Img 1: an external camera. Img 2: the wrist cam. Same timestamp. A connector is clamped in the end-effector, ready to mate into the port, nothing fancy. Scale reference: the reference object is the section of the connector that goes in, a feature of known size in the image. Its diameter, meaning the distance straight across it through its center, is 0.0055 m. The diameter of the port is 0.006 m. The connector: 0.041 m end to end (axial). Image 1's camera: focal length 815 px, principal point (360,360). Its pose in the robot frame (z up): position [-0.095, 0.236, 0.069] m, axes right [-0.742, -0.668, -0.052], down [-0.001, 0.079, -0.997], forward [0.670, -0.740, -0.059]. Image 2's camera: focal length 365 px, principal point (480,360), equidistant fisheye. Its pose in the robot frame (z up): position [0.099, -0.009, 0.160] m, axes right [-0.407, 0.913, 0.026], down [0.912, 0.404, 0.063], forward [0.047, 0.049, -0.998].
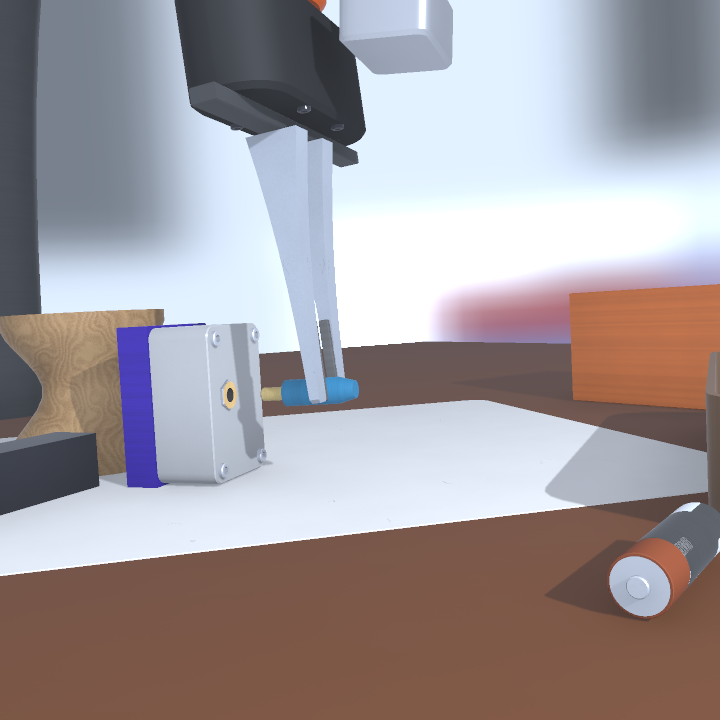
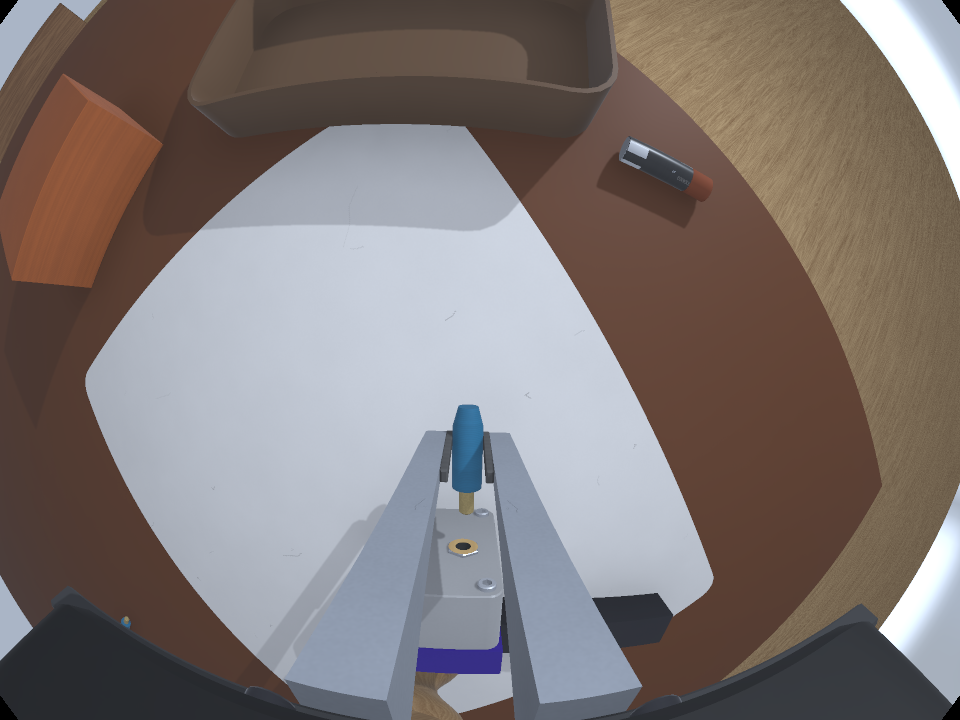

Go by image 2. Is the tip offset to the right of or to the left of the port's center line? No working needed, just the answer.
Right
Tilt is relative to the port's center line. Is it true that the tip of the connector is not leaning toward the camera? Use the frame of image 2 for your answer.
Yes
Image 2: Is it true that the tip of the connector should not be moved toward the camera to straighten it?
No
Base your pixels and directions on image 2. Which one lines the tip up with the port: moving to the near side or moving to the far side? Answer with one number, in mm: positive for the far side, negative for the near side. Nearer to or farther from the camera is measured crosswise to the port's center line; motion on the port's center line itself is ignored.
0
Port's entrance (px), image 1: (230,395)
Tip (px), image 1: (262,394)
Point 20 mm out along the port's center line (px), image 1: (273,394)
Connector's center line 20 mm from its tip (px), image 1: (307,391)
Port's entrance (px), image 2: (463,546)
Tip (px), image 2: (466,512)
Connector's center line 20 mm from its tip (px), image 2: (467,463)
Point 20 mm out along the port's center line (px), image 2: (464,501)
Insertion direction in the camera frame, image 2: [-0.03, 1.00, 0.06]
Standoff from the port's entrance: 15 mm
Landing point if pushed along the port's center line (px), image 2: (465,546)
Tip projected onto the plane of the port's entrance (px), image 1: (229,395)
